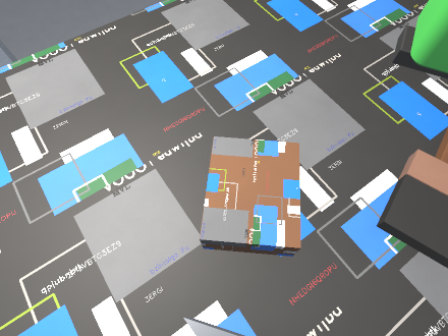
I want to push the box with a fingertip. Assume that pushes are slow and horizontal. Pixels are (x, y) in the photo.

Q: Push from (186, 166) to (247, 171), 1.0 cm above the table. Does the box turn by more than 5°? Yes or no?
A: Yes
